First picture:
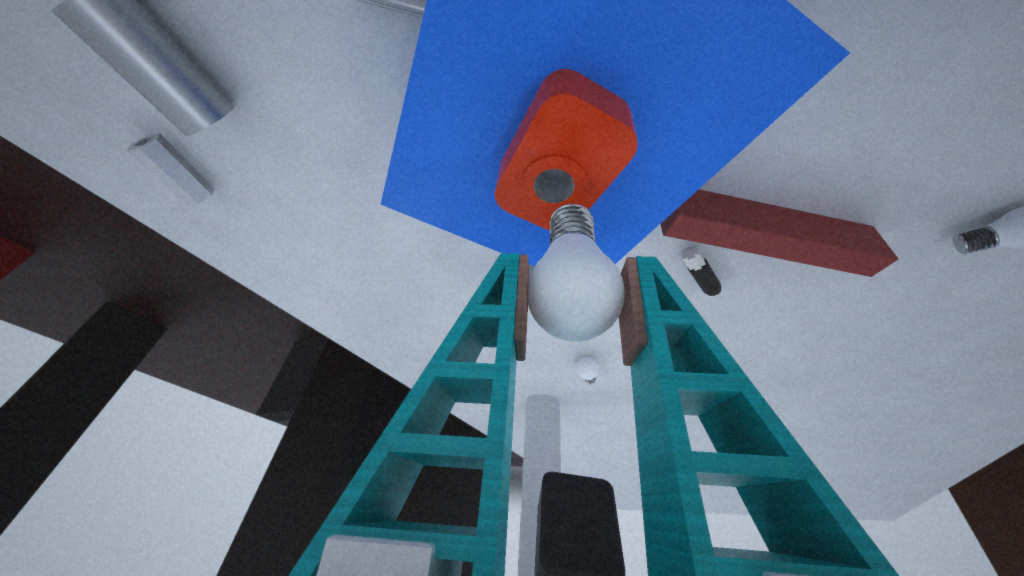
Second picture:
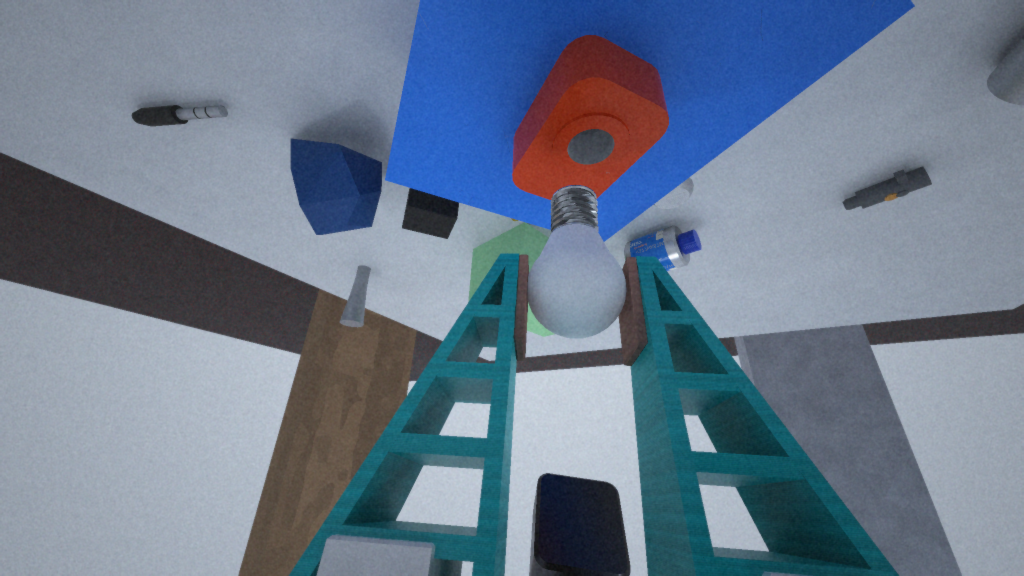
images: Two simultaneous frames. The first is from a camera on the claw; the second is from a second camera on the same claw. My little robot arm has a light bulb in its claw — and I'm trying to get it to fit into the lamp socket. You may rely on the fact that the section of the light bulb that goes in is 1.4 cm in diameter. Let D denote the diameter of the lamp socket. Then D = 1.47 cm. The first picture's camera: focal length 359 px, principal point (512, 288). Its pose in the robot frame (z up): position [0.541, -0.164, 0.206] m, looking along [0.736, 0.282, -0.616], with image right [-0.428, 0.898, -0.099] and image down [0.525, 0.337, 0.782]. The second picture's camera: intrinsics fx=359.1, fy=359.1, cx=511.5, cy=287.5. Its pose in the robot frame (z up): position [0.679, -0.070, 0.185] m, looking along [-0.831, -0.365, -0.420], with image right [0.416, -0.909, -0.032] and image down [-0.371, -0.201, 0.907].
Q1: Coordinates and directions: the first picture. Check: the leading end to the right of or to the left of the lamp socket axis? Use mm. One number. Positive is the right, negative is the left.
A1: 6.1
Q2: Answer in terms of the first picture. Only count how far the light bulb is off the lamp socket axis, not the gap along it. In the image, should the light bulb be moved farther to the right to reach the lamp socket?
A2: No
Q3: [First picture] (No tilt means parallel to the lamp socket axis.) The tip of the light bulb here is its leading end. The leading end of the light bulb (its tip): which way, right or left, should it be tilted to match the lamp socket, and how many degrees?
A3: Right, 1.6°
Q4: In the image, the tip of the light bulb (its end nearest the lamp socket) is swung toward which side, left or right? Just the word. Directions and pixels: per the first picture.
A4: left
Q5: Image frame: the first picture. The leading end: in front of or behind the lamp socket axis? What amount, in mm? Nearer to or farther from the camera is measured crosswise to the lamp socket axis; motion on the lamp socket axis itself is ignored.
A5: 1.1 mm in front
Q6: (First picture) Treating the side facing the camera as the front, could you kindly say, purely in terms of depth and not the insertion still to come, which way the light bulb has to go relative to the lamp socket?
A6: Toward the back
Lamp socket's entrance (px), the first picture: (553, 186)
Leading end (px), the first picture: (571, 219)
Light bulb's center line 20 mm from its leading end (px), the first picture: (573, 265)
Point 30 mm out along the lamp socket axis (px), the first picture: (551, 245)
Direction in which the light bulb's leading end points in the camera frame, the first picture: [0.07, -0.78, 0.62]
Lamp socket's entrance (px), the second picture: (590, 147)
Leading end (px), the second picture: (573, 198)
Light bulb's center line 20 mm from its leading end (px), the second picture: (574, 256)
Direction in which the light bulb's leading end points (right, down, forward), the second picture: [0.06, -0.91, 0.42]
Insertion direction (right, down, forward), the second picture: [0.03, -0.91, 0.42]
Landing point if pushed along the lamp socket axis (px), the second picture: (571, 151)
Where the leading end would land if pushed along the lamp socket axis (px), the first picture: (571, 183)
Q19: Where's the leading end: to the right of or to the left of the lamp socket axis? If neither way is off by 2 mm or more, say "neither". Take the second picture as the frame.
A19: Left
